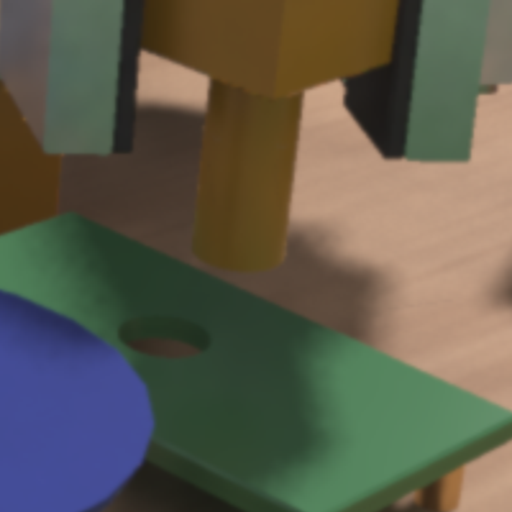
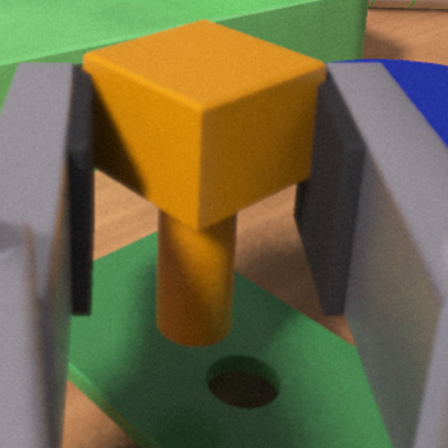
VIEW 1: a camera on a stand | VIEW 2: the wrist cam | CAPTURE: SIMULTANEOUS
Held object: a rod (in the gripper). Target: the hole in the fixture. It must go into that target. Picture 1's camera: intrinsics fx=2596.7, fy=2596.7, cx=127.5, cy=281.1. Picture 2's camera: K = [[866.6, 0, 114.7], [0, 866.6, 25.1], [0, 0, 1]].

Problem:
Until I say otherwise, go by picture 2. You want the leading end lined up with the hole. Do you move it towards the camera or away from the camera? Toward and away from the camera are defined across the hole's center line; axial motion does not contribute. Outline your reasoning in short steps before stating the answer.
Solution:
Picture 2: leading end at (193, 321), hole at (243, 380)
Picture 1: leading end at (237, 252), hole at (164, 336)
Let g be the gap along the axis, d the offset away from picture 2's camera, and s the offset to the right in picture 2
s ≈ -7.2 mm
In picture 2 it looks 6.7 mm out along the axis: 0.75 g + 0.66 d + 0.02 s = 6.7
In picture 1 it looks 10.0 mm out along the axis: 0.9 g - 0.44 d - 0.02 s = 10.0
Solving: g = 10.3 mm, d = -1.3 mm
So: Away
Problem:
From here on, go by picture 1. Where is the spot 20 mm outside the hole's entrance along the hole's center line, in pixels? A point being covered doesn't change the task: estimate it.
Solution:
(181, 170)
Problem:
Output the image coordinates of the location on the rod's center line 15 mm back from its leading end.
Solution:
(252, 125)
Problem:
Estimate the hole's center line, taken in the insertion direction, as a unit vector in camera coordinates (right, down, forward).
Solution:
[-0.09, 0.90, 0.42]
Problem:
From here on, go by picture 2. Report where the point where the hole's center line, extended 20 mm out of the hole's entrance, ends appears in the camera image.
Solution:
(250, 259)
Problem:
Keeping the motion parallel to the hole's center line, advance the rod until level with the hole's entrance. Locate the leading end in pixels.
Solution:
(191, 381)
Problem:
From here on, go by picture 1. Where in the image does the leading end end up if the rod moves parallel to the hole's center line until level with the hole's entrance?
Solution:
(228, 336)
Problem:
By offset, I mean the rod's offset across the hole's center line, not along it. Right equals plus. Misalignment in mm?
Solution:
7.1 mm
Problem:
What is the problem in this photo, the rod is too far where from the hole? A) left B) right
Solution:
B
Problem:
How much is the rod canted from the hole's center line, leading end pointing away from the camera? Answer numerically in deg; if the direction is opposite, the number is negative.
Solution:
0
